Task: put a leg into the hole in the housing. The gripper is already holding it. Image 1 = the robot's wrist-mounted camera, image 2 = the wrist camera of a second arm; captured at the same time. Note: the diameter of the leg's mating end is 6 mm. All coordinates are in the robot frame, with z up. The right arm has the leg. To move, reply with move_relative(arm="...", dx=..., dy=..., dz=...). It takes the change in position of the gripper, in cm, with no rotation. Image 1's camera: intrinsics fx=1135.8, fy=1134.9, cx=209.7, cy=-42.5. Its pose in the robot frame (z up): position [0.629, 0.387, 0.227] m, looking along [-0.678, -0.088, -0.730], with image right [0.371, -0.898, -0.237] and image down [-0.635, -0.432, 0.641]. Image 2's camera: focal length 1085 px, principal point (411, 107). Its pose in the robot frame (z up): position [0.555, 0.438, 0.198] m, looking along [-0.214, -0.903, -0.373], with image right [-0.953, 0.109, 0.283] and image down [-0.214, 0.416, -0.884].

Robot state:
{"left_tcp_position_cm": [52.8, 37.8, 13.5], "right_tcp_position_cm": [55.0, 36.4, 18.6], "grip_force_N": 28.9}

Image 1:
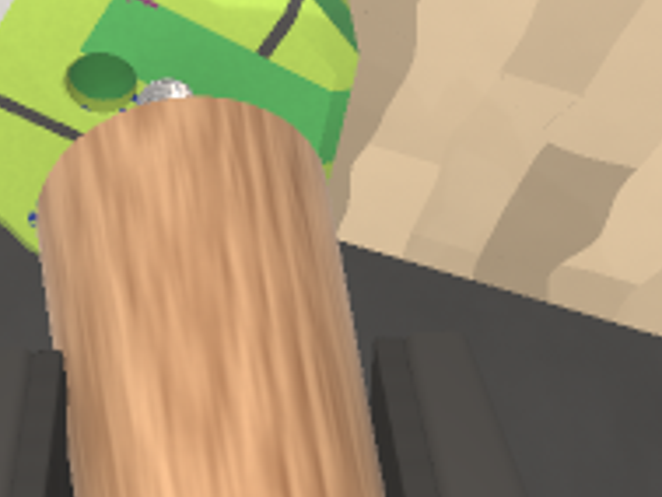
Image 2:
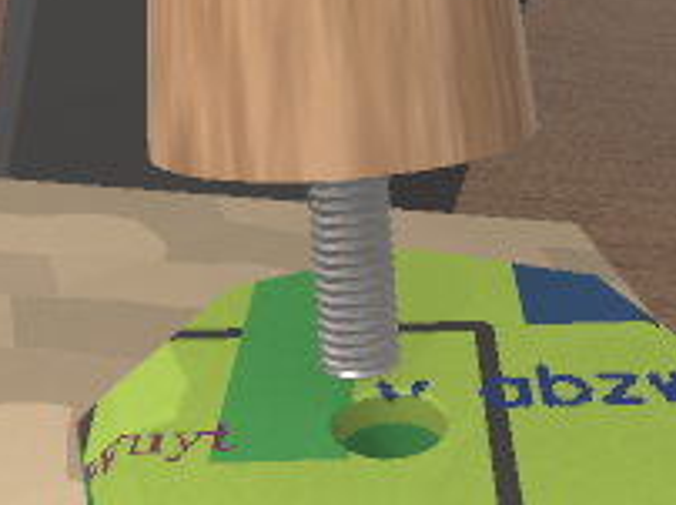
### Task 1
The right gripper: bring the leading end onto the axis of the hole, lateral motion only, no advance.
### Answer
move_relative(arm="right", dx=-0.1, dy=0.7, dz=0.1)
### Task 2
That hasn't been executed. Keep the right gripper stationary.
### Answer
move_relative(arm="right", dx=0.0, dy=0.0, dz=0.0)
